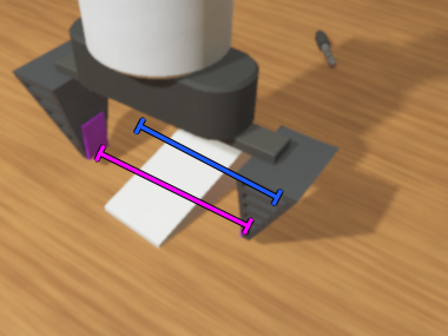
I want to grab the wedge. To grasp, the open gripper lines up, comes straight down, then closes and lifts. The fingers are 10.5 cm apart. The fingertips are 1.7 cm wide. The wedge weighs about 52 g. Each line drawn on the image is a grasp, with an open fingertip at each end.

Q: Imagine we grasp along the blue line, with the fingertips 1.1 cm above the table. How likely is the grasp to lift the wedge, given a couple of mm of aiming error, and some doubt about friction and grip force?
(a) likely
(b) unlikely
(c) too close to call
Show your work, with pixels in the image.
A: Open fingertips: [139, 125] and [277, 197]
Way in: clear.
The fingers overlap it by 1.3 cm from their tips.
Width at the pads: 4.3 cm
Once gripped, the pads press on it head-on.
Weight: about 52 g
Center of mass: [196, 167], 0.7 cm horizontally from the middle of where it's gripped
The pads can hold that.
Answer: a
